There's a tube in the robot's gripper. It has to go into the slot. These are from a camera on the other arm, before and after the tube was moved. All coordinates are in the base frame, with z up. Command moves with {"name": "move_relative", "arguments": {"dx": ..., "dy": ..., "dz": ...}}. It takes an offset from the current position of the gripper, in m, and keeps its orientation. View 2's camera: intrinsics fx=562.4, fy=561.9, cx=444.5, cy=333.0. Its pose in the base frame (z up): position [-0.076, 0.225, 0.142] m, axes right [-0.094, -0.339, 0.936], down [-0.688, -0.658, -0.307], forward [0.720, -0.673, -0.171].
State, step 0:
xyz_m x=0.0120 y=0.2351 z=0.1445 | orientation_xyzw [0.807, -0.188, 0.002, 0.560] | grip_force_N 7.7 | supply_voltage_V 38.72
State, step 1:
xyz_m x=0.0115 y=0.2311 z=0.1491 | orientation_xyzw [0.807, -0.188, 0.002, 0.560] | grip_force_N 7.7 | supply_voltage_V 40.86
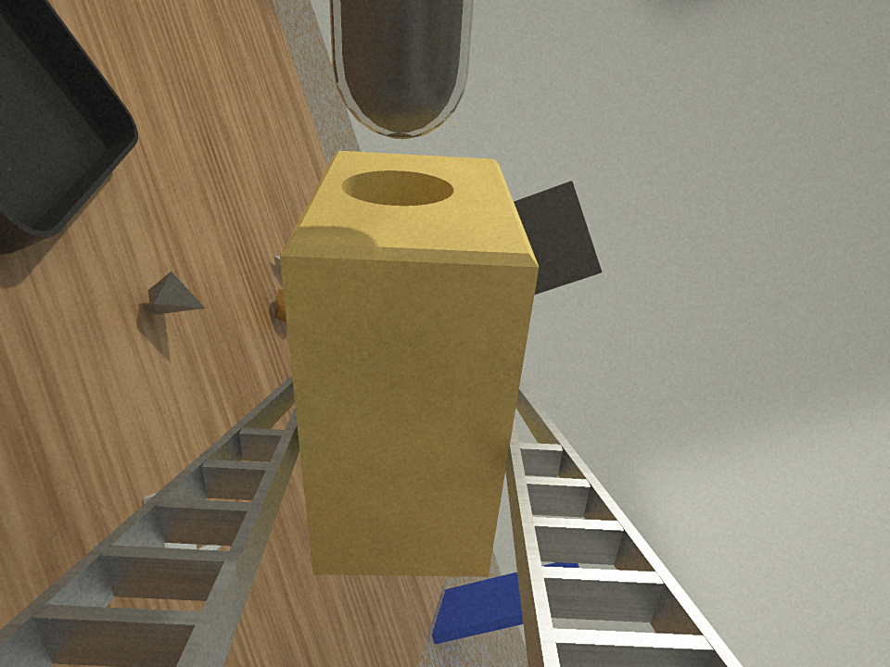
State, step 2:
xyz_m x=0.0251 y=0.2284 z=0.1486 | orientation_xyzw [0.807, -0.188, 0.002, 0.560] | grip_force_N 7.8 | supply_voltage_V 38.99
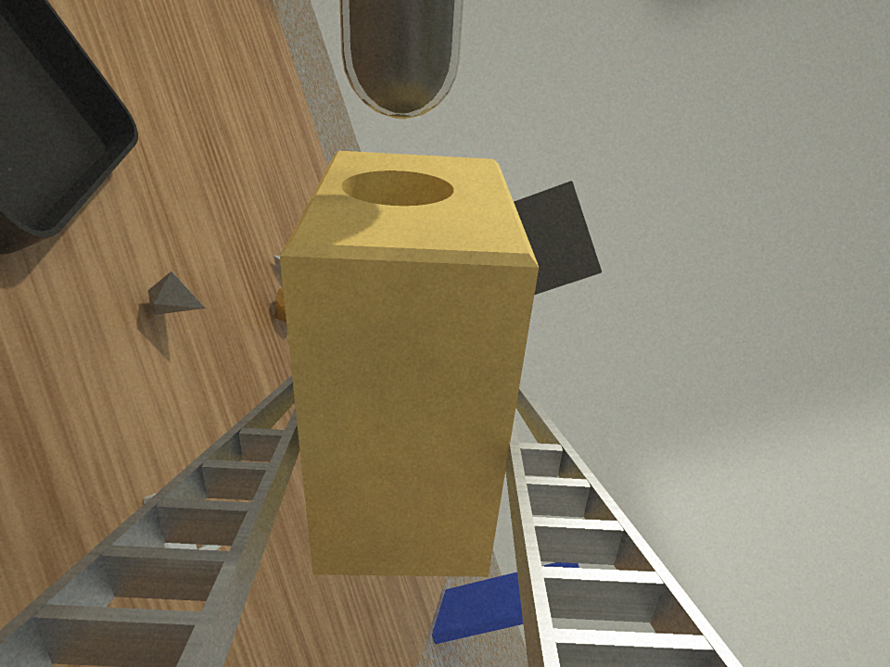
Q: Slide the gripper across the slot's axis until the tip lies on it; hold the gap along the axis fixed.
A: {"name": "move_relative", "arguments": {"dx": 0.0003, "dy": 0.0000, "dz": -0.0002}}
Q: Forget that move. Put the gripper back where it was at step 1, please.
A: {"name": "move_relative", "arguments": {"dx": -0.0136, "dy": 0.0027, "dz": 0.0005}}
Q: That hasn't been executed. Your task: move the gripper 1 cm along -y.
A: {"name": "move_relative", "arguments": {"dx": 0.0000, "dy": -0.0100, "dz": 0.0000}}
